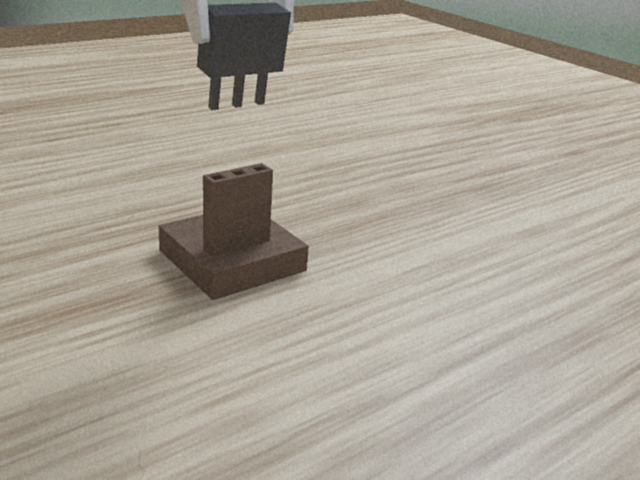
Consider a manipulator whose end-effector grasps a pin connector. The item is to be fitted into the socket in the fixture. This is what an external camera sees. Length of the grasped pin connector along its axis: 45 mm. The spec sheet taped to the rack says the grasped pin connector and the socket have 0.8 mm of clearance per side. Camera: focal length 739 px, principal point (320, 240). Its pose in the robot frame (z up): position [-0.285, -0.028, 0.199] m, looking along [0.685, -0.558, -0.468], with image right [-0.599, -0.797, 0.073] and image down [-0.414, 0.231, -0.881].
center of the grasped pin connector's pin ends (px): (236, 105)
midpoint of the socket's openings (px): (238, 172)
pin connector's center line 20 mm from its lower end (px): (241, 64)
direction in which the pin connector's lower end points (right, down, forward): [-0.16, 0.82, 0.55]
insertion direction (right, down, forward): [-0.07, 0.88, 0.47]
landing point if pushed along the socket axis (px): (235, 177)
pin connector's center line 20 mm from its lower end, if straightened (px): (237, 62)
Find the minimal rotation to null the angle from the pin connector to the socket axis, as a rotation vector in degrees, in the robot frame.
[0, 8, 0]
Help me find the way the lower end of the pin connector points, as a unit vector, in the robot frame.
[0.13, 0.01, -0.99]
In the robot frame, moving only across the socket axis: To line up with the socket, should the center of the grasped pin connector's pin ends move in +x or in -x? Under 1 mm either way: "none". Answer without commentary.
+x
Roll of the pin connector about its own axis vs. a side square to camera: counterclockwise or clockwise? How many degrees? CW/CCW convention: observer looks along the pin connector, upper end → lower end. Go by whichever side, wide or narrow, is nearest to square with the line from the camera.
31 degrees counterclockwise
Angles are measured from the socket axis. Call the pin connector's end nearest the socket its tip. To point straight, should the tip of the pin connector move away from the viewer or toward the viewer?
toward
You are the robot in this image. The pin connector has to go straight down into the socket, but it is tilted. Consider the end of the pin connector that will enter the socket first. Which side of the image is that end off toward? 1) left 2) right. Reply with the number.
1
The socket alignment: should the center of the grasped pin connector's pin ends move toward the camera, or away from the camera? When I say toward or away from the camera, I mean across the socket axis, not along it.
away
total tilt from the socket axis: 8 degrees
